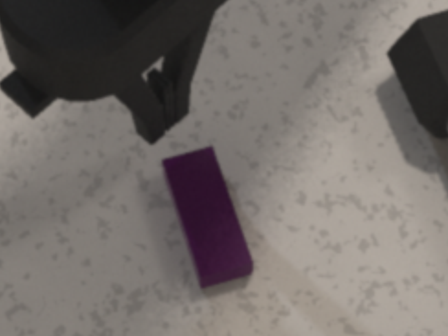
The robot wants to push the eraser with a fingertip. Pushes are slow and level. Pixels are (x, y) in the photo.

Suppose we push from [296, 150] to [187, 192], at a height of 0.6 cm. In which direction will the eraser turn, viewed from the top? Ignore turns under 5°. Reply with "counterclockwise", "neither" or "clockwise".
counterclockwise
